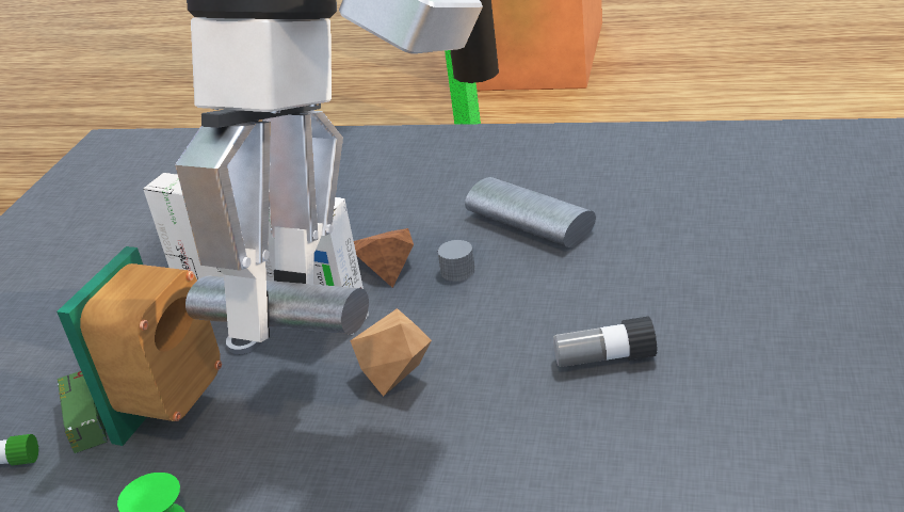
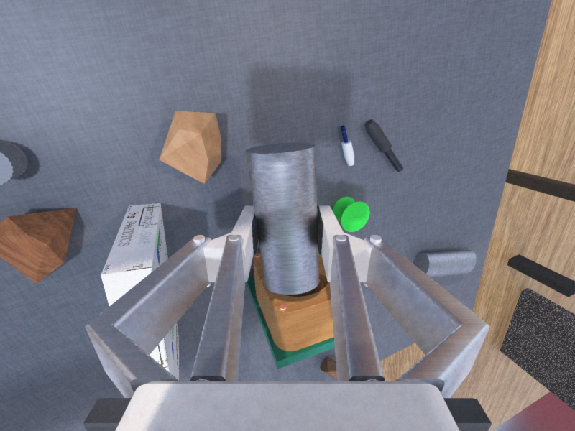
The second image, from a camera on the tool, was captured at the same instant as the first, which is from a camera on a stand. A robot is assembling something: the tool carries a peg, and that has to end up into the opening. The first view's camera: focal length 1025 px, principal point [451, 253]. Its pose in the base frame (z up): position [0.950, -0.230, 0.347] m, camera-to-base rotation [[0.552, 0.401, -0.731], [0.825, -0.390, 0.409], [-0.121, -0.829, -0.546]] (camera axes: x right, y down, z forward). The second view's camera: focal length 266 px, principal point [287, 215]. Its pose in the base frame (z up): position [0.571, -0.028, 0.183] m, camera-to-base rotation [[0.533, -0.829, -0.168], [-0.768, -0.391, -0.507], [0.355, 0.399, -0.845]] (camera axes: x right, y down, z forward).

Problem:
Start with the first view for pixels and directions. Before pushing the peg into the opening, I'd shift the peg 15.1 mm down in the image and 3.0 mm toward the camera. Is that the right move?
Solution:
No. Tilt the peg's tail end 2 degrees toward the camera, pivoting on its tip. Roll it 21 degrees counterclockwise, as seen from its tail end. Then make that move, and guide it straight in.

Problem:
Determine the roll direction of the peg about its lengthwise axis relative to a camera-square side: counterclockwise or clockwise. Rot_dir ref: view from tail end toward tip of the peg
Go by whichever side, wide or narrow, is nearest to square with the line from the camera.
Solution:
Counterclockwise
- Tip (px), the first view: [203, 297]
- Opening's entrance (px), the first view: [174, 323]
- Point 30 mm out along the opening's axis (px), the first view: [225, 330]
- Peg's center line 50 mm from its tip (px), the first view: [293, 305]
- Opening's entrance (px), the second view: [304, 283]
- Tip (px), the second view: [292, 282]
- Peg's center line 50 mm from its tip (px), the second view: [285, 209]
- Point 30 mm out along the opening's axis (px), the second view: [304, 246]
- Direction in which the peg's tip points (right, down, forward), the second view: [0.08, 0.89, 0.45]
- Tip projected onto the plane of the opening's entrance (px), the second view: [292, 297]
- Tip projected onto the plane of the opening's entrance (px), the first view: [182, 294]
